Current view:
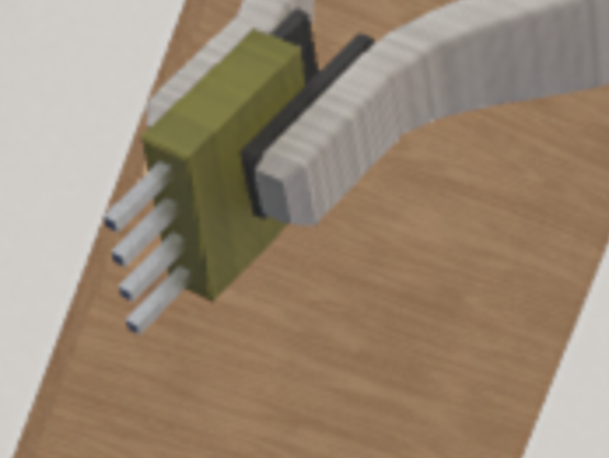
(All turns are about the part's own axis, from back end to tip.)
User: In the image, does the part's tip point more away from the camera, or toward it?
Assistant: toward

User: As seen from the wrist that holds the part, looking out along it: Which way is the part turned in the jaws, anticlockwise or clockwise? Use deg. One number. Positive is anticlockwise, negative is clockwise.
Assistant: 3.2

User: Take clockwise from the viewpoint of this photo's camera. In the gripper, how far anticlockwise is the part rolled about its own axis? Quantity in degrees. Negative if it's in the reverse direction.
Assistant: -3.2

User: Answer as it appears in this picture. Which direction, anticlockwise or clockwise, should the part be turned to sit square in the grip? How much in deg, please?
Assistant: anticlockwise, 3.2°
